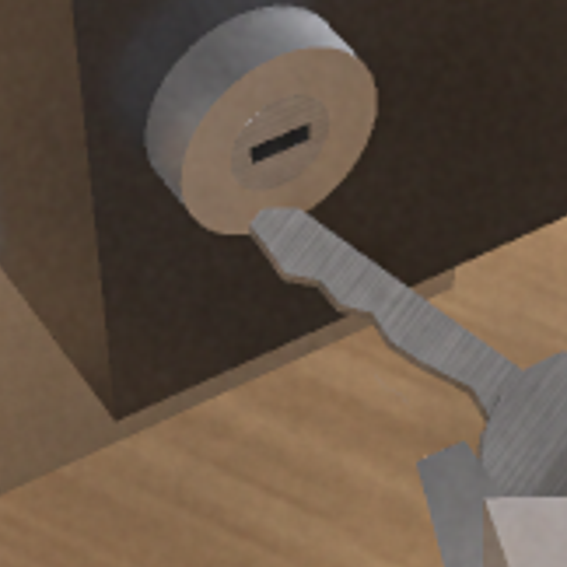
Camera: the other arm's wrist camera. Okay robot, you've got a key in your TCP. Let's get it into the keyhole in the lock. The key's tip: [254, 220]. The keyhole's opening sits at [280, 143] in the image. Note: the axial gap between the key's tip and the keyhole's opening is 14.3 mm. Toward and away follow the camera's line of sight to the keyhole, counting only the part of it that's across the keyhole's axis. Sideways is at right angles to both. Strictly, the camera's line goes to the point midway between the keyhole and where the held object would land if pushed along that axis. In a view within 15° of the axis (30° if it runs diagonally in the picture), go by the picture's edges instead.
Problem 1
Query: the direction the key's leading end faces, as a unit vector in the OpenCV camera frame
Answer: [-0.81, -0.59, 0.03]

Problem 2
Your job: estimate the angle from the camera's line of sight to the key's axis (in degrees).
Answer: 82.9

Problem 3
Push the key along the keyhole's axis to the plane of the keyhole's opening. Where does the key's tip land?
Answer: [189, 143]

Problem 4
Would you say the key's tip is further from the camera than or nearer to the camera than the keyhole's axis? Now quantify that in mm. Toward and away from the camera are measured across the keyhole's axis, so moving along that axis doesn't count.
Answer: 11 mm nearer

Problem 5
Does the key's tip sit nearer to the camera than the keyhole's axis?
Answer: yes

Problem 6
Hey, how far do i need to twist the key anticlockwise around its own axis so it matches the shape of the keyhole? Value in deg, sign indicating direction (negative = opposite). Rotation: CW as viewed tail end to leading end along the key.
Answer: -10.0

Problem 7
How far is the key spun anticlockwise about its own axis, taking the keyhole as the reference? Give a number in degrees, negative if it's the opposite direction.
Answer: +10.0

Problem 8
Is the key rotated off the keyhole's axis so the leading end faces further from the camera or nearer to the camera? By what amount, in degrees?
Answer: 31.2 degrees nearer

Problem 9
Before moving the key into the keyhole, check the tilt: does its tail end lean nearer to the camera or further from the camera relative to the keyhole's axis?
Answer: further

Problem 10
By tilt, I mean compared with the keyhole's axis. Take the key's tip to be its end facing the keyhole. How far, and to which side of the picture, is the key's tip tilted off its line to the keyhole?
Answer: 13.4° to the left

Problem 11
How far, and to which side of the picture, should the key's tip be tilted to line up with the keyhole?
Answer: 13.4° to the right

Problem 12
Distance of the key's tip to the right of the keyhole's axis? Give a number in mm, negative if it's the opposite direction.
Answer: -8

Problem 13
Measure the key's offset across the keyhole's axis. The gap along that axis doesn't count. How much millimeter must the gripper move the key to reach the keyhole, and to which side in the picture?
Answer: 8 mm to the right
